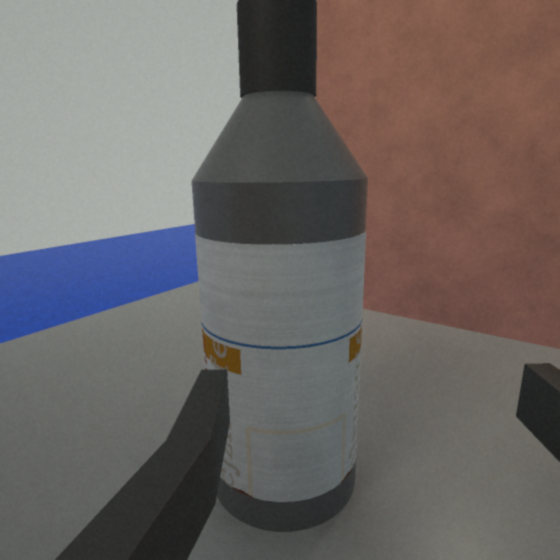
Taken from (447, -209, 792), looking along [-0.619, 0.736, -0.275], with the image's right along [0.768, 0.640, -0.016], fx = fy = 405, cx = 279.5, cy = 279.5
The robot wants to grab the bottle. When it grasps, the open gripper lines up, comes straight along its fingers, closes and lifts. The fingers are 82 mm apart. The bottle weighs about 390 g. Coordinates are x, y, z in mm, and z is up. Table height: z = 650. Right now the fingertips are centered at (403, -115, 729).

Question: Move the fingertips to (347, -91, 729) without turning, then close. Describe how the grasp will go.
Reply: It's held firmly, and lifts cleanly.

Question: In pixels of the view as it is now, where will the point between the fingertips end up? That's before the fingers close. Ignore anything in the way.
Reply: (277, 322)

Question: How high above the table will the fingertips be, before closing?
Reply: 79 mm

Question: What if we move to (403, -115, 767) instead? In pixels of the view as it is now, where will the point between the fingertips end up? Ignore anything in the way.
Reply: (381, 262)

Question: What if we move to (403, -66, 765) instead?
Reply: (445, 243)
